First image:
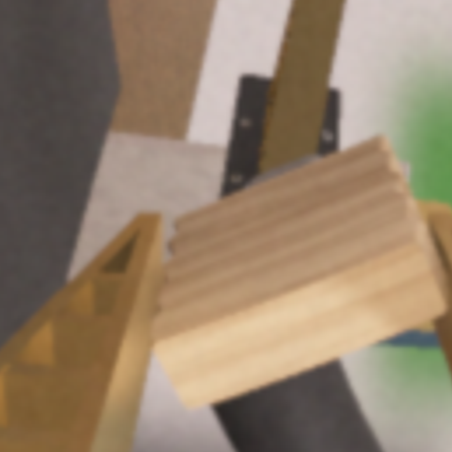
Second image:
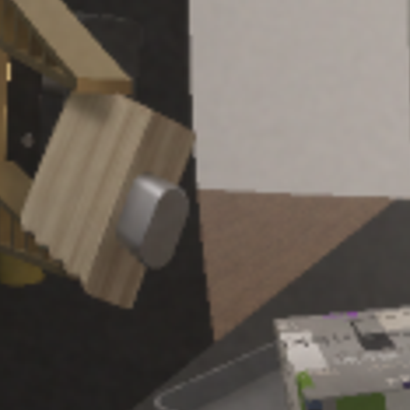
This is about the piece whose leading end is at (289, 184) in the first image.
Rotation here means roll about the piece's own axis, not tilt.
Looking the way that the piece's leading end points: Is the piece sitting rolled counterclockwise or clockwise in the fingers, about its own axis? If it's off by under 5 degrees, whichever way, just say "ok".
counterclockwise

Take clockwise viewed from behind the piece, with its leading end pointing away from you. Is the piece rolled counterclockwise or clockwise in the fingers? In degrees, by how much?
counterclockwise, 24.0 degrees

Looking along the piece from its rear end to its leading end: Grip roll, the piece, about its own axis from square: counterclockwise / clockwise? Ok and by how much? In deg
counterclockwise, 24.0 degrees

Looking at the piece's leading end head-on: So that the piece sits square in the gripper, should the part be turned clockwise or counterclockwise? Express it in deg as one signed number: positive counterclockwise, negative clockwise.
24.0

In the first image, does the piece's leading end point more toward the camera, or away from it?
away
